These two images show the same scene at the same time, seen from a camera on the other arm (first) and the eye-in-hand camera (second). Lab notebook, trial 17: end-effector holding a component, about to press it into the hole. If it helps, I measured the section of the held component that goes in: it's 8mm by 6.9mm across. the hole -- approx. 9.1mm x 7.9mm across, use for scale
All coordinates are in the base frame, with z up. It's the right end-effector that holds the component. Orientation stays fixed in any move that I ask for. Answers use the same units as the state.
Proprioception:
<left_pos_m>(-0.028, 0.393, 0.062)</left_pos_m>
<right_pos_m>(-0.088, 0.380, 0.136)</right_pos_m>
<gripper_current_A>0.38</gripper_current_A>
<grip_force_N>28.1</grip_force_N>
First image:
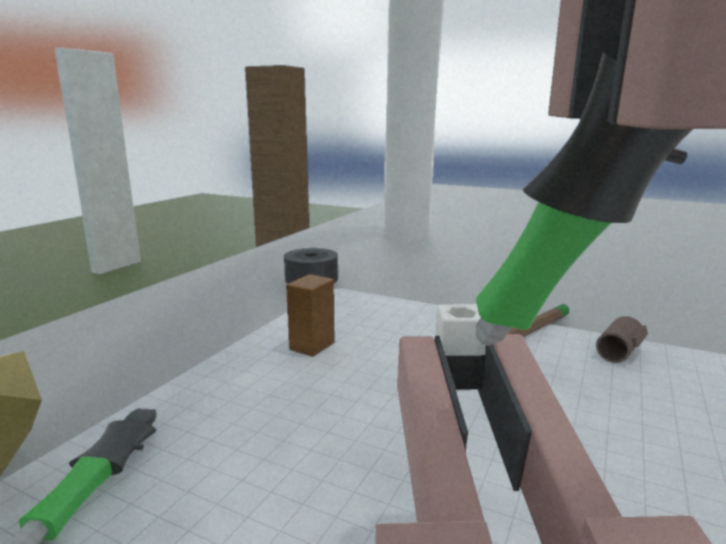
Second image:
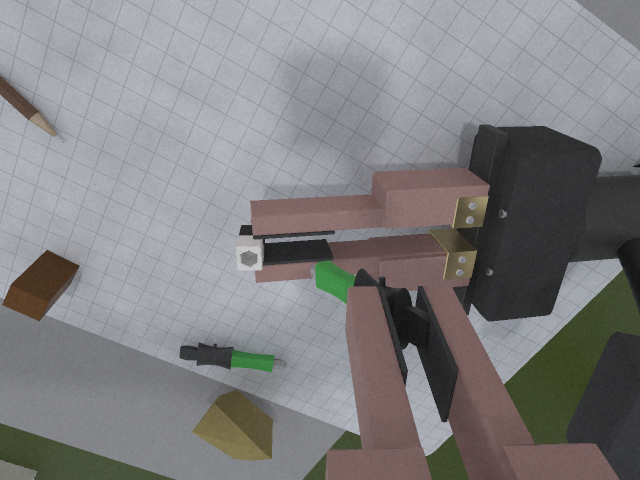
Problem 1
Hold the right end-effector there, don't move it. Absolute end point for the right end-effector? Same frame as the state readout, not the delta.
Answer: (-0.088, 0.380, 0.136)
